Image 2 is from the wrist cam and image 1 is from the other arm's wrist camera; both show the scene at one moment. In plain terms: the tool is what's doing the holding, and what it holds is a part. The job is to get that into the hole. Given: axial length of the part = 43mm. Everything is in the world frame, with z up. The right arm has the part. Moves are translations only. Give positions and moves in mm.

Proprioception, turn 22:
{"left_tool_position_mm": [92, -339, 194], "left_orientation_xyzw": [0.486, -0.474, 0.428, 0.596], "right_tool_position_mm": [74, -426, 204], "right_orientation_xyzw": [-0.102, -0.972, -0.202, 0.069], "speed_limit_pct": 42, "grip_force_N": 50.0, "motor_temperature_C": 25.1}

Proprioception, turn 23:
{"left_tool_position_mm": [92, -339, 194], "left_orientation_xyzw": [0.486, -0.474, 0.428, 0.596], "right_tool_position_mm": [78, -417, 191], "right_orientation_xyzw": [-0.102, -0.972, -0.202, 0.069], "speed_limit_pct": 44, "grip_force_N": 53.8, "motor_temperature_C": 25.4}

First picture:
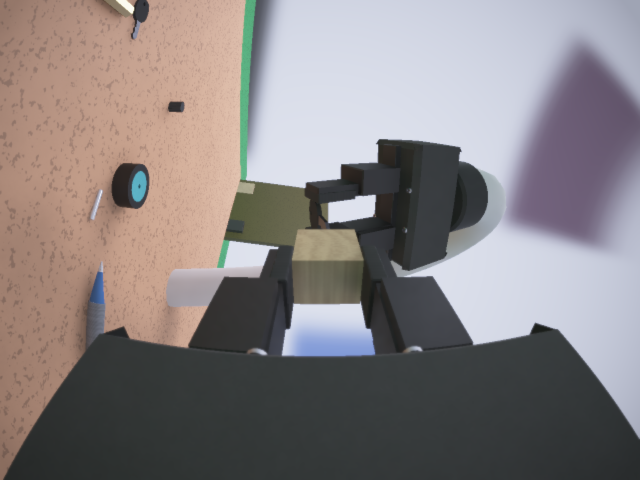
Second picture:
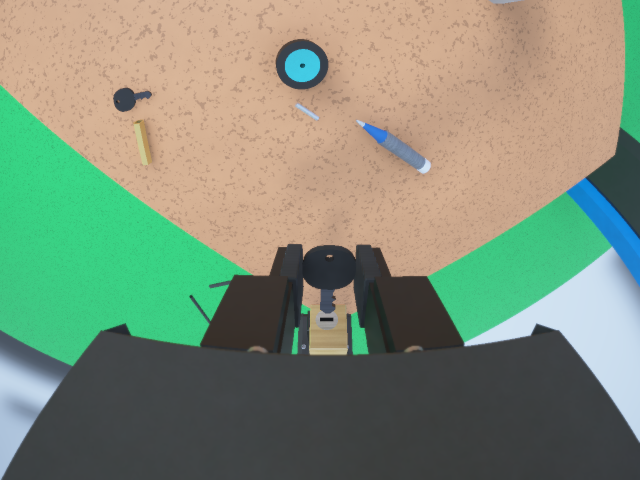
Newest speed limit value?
44%
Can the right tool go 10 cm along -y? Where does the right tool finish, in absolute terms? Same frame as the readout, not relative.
[78, -517, 191]
